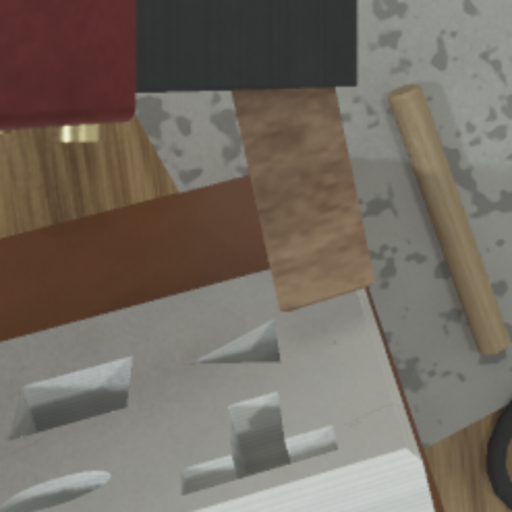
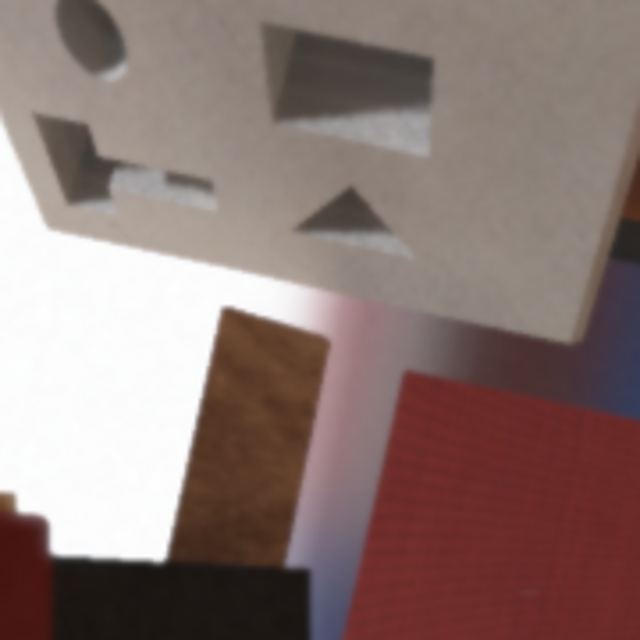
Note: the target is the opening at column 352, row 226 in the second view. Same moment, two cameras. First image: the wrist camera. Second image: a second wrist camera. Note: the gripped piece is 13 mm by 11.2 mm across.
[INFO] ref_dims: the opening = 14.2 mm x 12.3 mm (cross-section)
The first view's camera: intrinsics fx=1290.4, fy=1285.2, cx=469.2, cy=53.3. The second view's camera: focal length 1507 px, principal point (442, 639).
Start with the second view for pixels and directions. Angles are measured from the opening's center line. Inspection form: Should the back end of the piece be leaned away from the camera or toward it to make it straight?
The back end should be leaned 2° toward the camera.

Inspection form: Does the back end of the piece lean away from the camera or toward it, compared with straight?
The back end leans 2° away from the camera.

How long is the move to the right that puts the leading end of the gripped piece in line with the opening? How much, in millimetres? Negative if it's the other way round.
6

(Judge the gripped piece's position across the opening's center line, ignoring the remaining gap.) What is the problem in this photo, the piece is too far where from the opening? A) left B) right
A

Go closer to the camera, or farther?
Closer.

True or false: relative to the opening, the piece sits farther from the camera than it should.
True

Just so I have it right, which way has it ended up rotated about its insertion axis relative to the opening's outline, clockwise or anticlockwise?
Anticlockwise

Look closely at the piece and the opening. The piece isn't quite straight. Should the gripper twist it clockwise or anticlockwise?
clockwise

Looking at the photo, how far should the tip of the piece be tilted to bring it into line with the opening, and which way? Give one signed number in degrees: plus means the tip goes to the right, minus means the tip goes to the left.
3°

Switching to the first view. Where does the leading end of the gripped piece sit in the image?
(321, 292)

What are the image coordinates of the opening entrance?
(248, 347)

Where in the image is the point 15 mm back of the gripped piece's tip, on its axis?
(298, 186)

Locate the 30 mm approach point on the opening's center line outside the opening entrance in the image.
(193, 148)

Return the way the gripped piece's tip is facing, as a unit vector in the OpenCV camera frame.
[0.17, 0.96, 0.21]

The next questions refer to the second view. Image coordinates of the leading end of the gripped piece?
(269, 329)

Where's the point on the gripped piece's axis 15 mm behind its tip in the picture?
(242, 452)

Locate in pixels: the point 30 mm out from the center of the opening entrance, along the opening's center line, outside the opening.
(287, 483)

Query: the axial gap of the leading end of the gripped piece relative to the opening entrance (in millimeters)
9

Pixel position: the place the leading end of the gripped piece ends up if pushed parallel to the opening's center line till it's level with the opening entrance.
(286, 262)

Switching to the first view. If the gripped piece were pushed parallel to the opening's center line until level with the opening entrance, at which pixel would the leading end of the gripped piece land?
(335, 349)
